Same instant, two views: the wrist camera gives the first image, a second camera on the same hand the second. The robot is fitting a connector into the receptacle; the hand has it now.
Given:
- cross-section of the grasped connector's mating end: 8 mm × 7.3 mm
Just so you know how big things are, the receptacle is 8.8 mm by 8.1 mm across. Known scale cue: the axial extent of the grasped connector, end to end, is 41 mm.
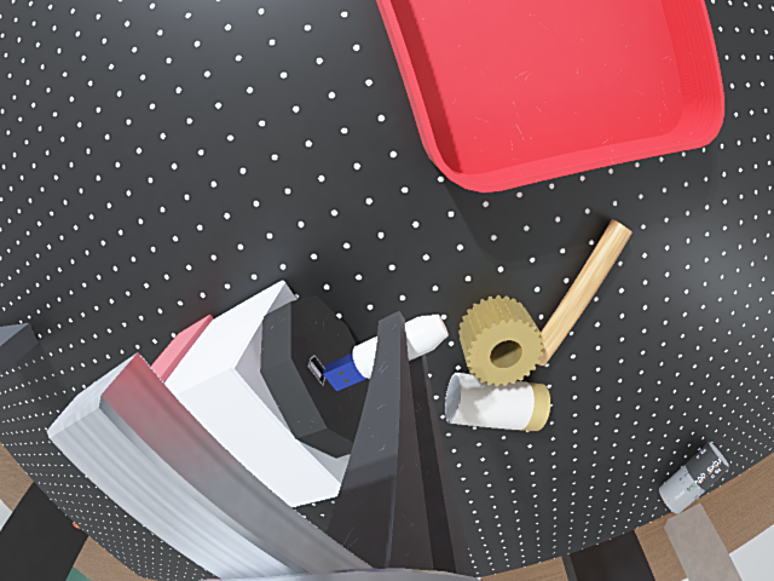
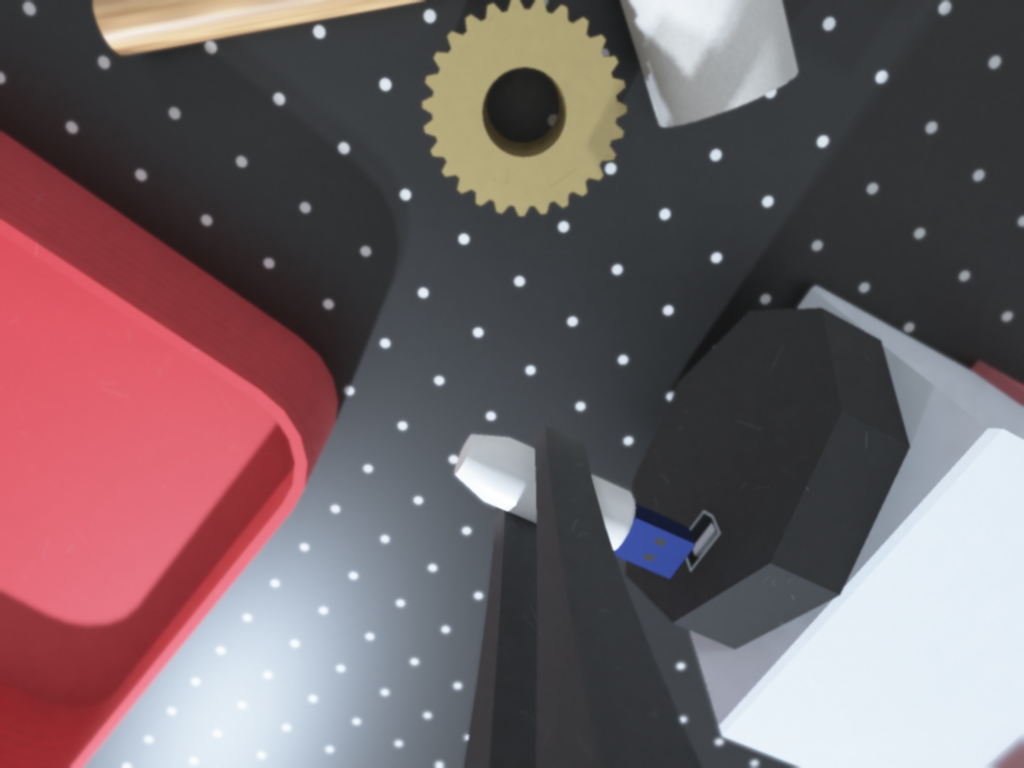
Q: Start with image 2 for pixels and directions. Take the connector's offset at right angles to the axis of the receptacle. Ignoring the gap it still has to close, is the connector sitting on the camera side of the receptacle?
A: Yes
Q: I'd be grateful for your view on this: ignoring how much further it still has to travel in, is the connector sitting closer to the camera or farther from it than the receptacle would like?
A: closer
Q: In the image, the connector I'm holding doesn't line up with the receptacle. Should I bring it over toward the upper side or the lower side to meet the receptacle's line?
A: upper
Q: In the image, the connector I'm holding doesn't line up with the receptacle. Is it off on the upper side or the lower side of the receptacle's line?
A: lower
